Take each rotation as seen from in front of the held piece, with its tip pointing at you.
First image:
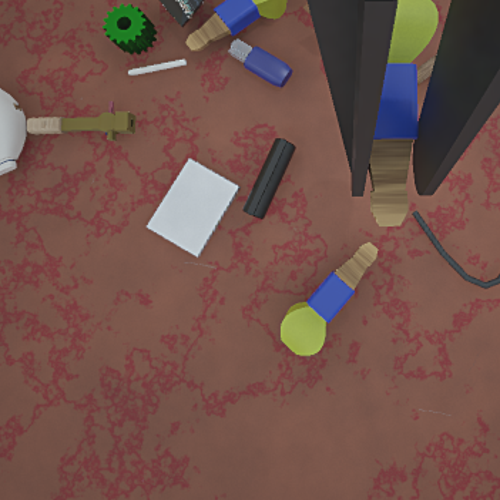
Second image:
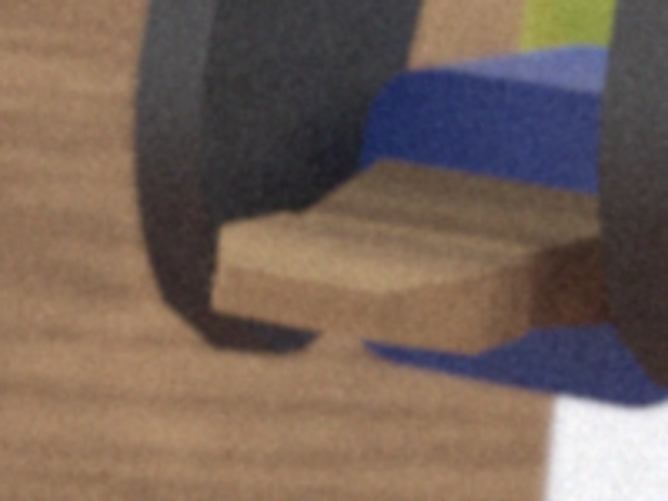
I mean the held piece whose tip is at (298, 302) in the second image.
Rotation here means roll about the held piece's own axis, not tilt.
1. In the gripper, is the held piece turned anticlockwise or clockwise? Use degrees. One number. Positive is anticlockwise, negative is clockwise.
-6
